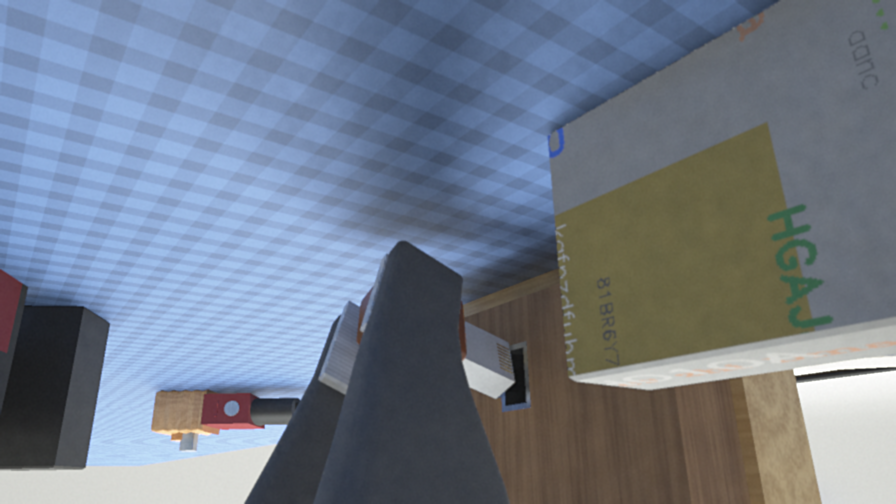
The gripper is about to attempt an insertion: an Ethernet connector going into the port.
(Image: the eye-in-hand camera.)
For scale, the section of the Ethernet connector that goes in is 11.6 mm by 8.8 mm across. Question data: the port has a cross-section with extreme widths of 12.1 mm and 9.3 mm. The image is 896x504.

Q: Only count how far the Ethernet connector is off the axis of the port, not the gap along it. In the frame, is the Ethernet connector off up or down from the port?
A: up

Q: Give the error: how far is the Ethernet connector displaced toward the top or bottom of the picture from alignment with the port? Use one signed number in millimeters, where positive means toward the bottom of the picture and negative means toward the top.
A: -1 mm

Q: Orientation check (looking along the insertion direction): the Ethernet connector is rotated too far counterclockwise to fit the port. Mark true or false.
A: True

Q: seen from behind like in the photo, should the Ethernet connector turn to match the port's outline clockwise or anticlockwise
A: clockwise

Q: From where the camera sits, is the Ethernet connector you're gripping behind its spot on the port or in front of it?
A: Behind

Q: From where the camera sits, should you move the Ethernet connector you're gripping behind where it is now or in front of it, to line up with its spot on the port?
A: In front

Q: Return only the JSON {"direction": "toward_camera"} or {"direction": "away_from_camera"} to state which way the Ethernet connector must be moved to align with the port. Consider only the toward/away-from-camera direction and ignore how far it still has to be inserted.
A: {"direction": "toward_camera"}

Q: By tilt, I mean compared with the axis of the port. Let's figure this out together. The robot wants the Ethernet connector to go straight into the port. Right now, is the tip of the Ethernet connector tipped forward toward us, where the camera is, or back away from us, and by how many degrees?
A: Forward toward us, 7 degrees.

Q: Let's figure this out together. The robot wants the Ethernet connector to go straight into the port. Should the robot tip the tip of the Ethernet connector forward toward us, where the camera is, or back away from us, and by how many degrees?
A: Back away from us, 7 degrees.

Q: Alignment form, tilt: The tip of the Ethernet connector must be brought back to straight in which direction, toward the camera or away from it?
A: The tip must be brought back 7° away from the camera.

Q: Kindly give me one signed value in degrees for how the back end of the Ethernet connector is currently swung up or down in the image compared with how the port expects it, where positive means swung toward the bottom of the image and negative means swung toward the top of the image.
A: -16°

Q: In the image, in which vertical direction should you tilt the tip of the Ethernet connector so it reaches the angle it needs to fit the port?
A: Up

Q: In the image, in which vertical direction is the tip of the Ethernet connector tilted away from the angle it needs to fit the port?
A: Down
